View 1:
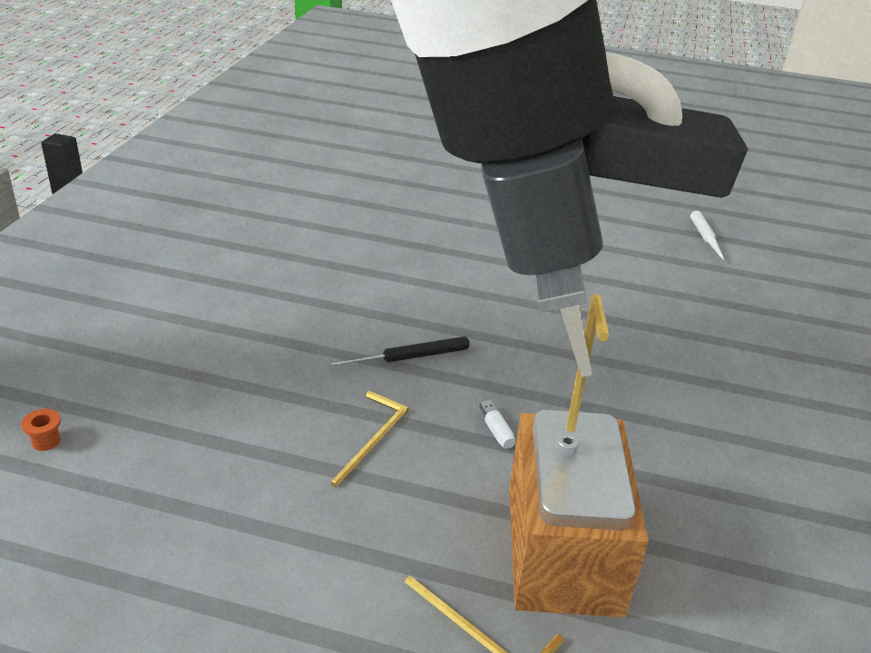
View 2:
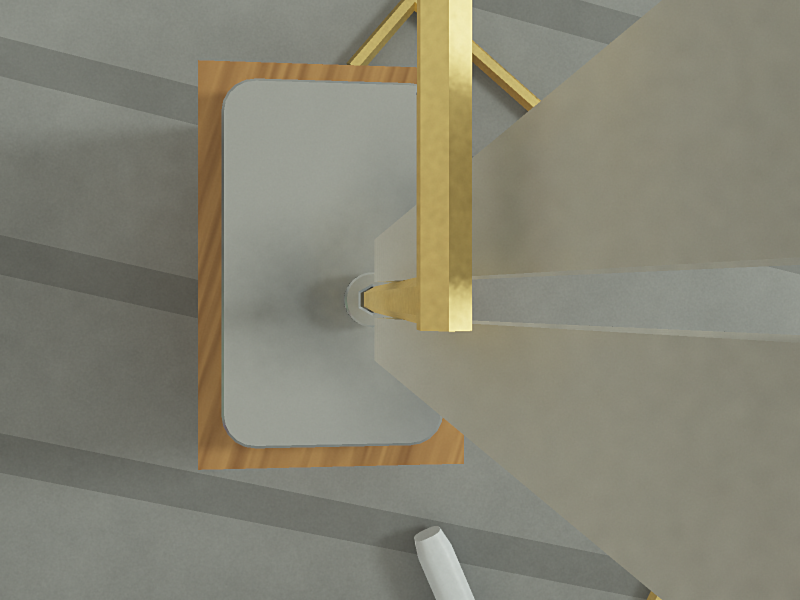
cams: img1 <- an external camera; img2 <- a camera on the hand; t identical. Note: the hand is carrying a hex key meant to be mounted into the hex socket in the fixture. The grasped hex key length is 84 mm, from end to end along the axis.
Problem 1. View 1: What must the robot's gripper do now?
It's lined up and straight, so push it straight in.
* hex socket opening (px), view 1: (568, 440)
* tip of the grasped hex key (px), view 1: (570, 429)
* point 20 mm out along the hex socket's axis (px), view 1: (574, 411)
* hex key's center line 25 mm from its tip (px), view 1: (577, 393)
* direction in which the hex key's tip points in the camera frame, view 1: [-0.06, 0.81, 0.58]
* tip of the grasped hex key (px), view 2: (375, 299)
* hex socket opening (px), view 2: (372, 299)
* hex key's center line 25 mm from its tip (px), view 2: (386, 299)
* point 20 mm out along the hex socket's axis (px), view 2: (380, 299)
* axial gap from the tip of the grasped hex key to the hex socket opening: 8 mm
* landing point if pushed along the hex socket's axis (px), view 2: (372, 299)
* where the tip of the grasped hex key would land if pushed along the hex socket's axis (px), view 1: (568, 440)
